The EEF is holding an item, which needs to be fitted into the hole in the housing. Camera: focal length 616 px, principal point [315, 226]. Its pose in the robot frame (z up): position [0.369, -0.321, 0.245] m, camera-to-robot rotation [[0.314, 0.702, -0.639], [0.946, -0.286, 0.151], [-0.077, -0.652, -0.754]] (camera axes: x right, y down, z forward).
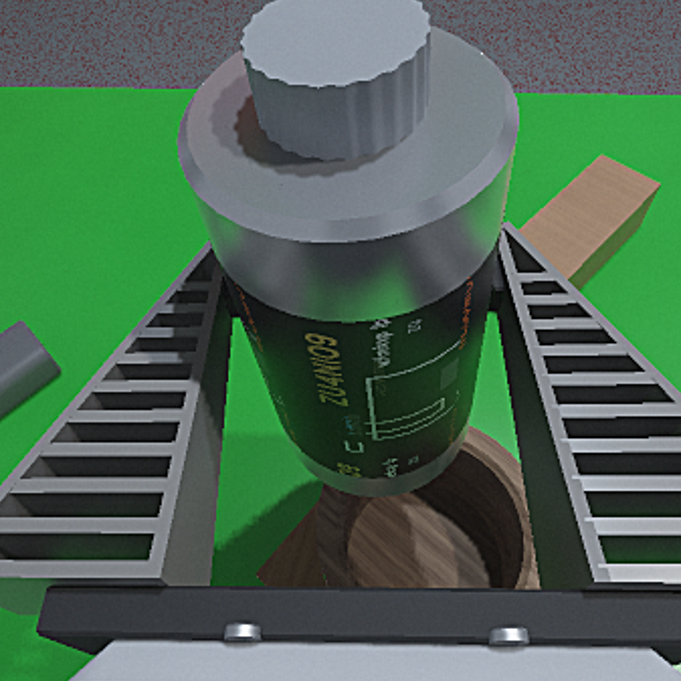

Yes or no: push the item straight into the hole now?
No. Tilt the item's rear end 2 degrees right, pivoting on its lower end. Move the item 0.019 m right and 0.019 m to the near side. Then slide it straight in.
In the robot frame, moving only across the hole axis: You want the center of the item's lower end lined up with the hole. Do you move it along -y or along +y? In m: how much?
+y, 0.007 m
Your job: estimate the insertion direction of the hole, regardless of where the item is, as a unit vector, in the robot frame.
[0.00, 0.00, -1.00]
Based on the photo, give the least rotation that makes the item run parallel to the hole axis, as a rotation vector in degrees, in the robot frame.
[-2, 1, 0]
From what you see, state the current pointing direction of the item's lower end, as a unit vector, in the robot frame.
[0.02, 0.04, -1.00]
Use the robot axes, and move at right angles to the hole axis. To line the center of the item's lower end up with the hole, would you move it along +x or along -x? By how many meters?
+x, 0.026 m
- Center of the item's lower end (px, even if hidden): [374, 402]
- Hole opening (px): [431, 526]
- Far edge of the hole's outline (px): [436, 439]
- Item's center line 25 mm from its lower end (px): [369, 356]
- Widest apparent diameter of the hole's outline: 200 px
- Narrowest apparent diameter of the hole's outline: 177 px
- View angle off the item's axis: 25 degrees
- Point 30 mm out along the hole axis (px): [439, 492]
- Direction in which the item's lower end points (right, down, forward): [0.12, 0.65, 0.75]
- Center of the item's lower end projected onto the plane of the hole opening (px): [374, 452]
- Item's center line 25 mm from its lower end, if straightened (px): [373, 356]
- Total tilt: 2 degrees
